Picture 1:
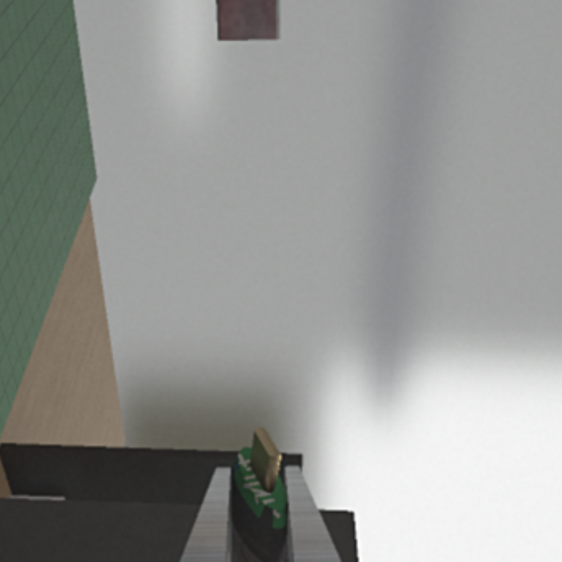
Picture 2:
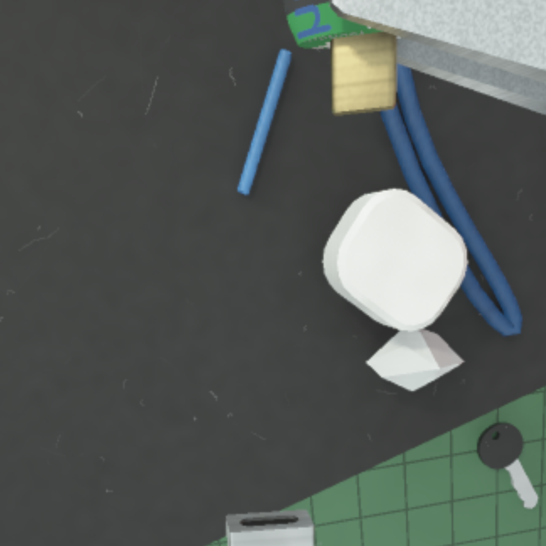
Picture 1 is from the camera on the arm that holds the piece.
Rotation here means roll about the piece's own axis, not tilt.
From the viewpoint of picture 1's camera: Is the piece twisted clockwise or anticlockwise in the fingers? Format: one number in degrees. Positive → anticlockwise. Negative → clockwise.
+20.6

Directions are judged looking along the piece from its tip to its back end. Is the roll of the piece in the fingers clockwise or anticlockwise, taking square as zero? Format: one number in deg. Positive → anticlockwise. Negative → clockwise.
+20.6

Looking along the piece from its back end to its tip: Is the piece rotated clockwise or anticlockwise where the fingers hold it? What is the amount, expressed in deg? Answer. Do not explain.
20.6 deg clockwise
